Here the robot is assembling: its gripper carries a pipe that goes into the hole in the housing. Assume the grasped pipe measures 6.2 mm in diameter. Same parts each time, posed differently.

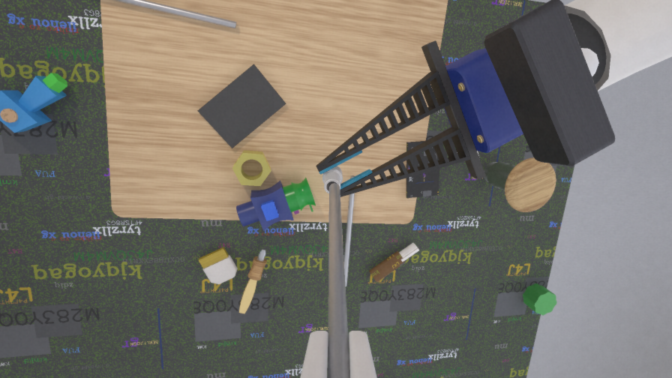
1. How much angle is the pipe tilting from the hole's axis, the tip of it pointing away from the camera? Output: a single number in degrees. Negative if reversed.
-4

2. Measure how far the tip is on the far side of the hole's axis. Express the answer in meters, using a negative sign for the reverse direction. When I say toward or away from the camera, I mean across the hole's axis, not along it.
-0.0002
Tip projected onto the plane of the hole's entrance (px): (334, 186)
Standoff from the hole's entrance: 0.0020 m

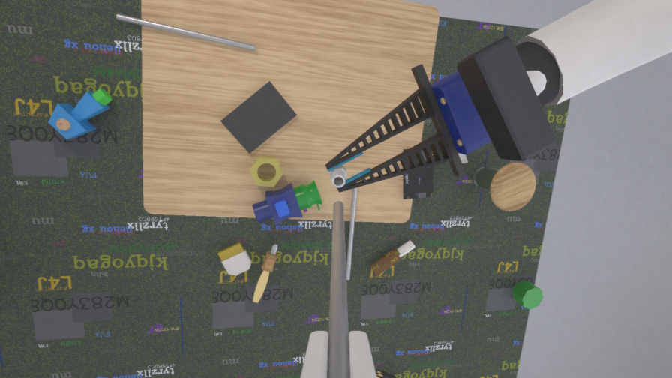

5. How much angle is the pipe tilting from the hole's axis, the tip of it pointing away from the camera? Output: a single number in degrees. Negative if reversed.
0

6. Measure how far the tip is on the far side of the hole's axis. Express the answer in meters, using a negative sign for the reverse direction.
0.0000
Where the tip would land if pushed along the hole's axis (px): (338, 181)
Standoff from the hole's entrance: 0.0469 m

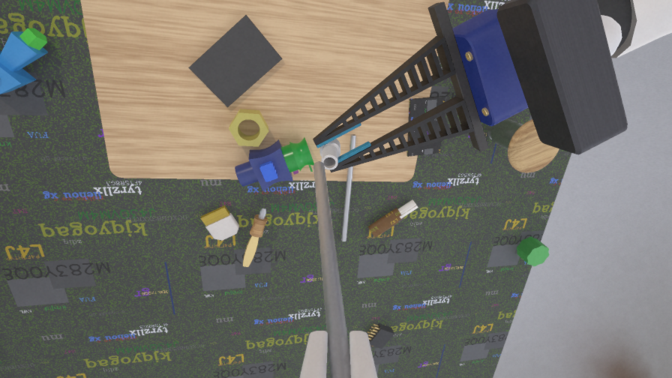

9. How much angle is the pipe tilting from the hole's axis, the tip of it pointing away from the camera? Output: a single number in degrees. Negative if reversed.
-1
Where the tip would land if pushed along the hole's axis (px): (319, 162)
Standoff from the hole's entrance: 0.0046 m

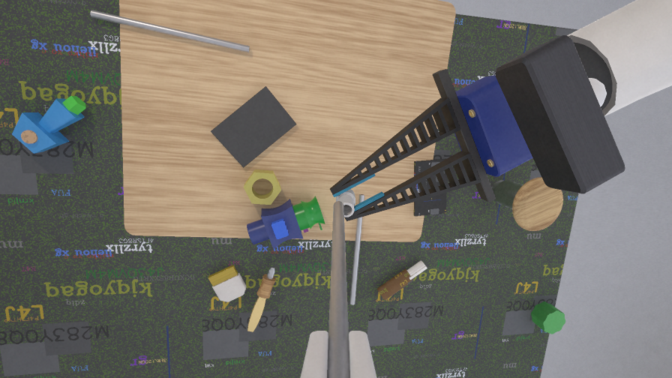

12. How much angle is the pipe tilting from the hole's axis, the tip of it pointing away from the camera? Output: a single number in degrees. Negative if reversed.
0

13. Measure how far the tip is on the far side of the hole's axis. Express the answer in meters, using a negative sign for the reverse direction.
-0.0035
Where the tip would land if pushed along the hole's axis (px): (338, 204)
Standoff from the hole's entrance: 0.0015 m

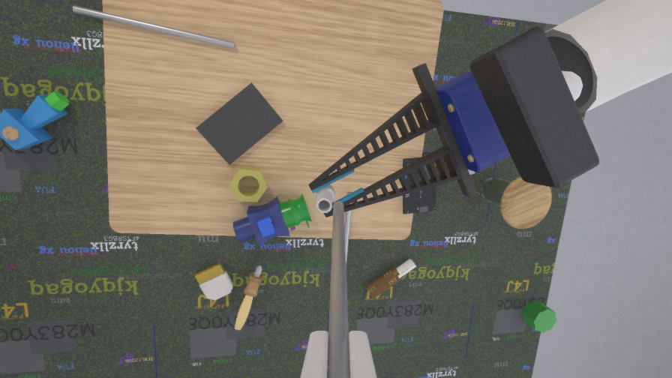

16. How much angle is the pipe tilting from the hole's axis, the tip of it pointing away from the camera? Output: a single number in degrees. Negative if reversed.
0

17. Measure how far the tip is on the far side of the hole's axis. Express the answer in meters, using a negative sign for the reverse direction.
-0.0005
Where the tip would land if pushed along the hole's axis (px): (338, 205)
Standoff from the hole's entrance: 0.0002 m

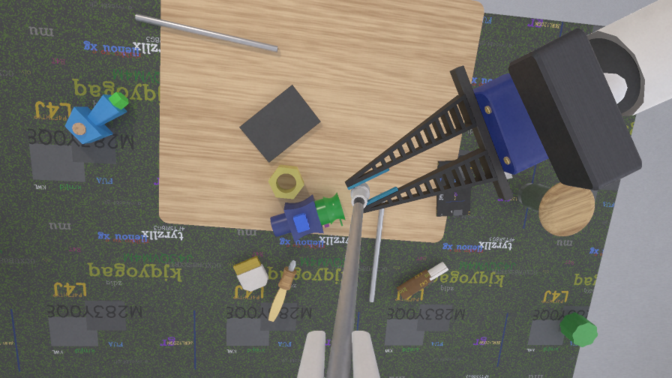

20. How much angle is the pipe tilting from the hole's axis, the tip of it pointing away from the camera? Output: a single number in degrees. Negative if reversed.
0

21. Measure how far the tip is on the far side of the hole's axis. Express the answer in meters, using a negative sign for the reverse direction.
-0.0003
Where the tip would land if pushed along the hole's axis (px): (359, 201)
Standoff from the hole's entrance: 0.0092 m

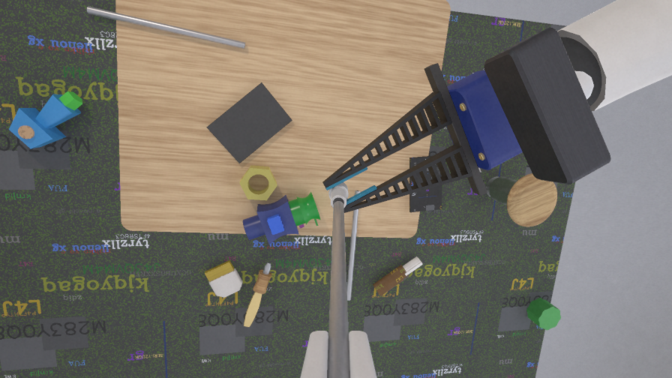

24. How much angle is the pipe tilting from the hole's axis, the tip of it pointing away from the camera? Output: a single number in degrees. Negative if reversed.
0

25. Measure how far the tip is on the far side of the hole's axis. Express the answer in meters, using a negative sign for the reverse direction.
0.0000
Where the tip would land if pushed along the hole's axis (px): (338, 202)
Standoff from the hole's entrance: 0.0049 m

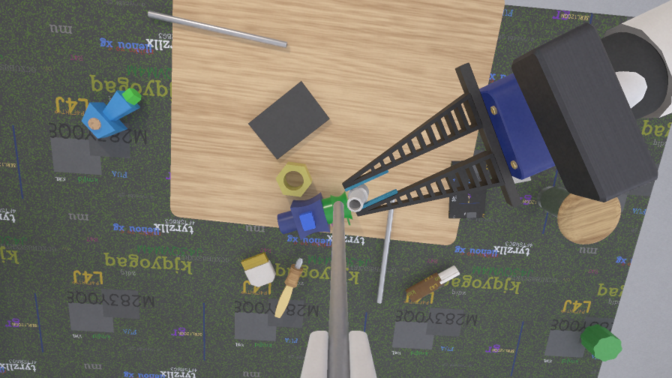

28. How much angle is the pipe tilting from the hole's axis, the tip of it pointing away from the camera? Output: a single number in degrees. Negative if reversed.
4
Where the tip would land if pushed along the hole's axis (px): (339, 203)
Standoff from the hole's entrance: 0.0033 m
